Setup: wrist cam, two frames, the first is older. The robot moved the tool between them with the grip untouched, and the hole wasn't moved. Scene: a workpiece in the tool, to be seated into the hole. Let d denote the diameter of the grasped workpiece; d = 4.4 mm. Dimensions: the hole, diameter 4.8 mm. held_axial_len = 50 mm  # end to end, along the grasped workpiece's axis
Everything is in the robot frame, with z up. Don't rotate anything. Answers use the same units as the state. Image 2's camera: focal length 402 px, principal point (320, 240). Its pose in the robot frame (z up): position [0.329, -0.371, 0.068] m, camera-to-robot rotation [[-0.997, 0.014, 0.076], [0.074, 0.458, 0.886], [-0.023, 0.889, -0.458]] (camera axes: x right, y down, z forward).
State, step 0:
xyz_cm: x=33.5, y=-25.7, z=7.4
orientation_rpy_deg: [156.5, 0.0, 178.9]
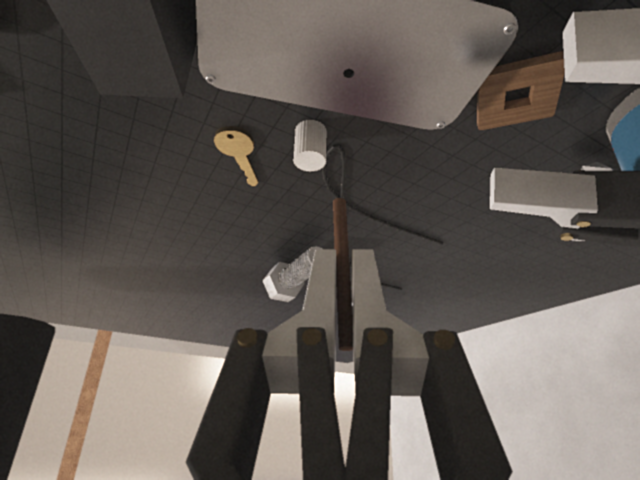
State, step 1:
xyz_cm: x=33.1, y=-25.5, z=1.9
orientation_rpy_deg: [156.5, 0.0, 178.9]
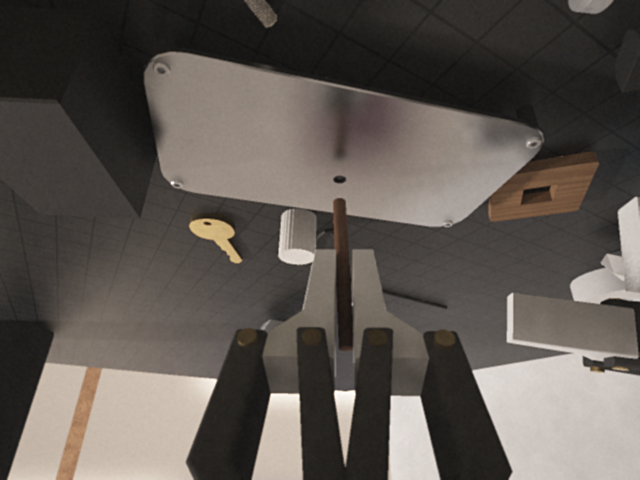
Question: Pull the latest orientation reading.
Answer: [156.5, 0.0, 178.9]
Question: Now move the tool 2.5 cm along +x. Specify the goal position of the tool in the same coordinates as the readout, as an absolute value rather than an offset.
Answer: x=35.6, y=-25.5, z=1.9
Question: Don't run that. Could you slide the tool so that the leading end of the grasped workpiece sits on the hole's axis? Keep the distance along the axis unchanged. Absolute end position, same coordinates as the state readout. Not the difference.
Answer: x=33.1, y=-25.5, z=1.9
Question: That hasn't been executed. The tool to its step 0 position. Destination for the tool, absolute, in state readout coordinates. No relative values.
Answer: x=33.5, y=-25.7, z=7.4
